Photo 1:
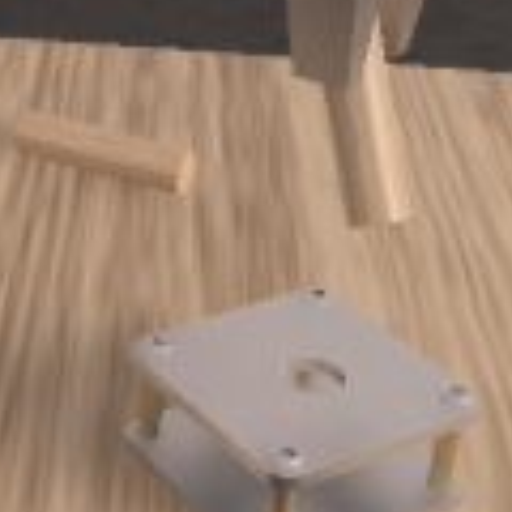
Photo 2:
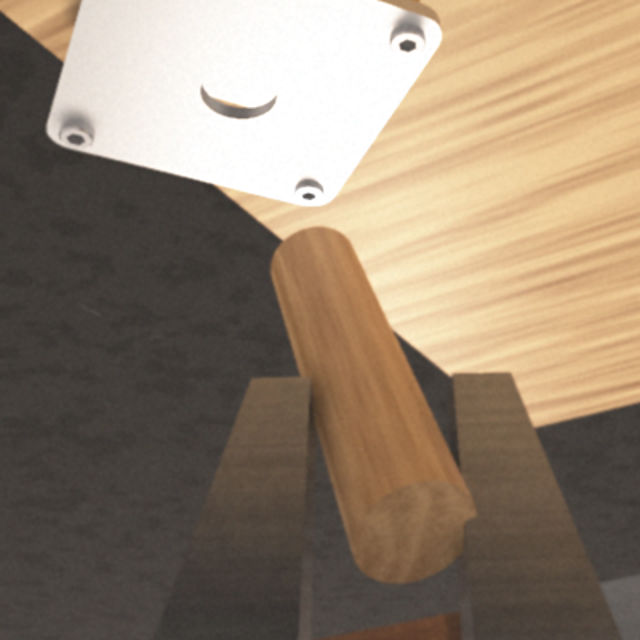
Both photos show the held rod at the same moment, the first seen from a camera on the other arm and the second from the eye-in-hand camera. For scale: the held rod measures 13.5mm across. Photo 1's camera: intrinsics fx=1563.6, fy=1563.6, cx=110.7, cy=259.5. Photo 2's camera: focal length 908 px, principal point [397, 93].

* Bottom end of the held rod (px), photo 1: [379, 222]
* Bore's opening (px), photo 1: [312, 375]
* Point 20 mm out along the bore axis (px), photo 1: [324, 295]
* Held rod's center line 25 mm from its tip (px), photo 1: [359, 104]
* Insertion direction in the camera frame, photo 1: [-0.06, 0.87, 0.49]
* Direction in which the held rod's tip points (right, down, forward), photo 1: [0.18, 0.98, 0.04]
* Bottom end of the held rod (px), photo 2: [313, 264]
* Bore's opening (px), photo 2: [239, 94]
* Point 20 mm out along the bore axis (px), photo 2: [228, 185]
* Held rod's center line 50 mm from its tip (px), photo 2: [404, 502]
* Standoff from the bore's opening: 32.6 mm
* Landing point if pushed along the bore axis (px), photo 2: [319, 109]
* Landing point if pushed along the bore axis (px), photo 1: [358, 354]
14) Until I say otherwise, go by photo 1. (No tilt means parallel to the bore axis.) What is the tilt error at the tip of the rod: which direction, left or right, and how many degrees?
Right, 18°
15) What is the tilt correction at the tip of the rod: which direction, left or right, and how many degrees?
Left, 18°
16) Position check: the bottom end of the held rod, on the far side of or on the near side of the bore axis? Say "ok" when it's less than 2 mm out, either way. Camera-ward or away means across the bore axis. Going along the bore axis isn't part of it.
Far side
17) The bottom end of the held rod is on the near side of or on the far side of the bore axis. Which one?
Far side
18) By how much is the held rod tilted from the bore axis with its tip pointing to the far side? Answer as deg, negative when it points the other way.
-24
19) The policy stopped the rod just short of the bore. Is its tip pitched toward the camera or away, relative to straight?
Its tip is pitched toward the camera.
